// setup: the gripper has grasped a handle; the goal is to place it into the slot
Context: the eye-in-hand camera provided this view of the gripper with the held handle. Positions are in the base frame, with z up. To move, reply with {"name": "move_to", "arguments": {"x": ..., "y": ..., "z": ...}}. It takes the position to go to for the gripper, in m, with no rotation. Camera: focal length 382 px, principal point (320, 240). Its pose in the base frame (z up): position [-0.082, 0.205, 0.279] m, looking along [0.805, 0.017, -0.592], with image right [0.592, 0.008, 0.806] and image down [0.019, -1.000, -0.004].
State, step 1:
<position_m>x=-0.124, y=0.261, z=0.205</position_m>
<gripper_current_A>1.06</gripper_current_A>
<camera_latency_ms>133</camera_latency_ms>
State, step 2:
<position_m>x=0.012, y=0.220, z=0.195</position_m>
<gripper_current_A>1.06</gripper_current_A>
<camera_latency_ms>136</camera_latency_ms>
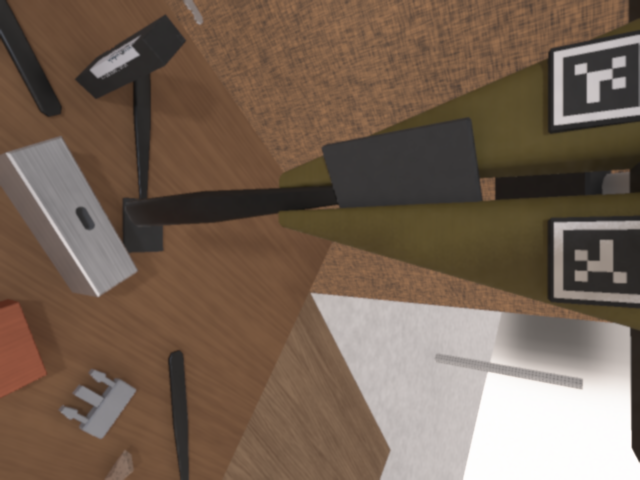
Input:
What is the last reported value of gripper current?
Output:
1.06 A
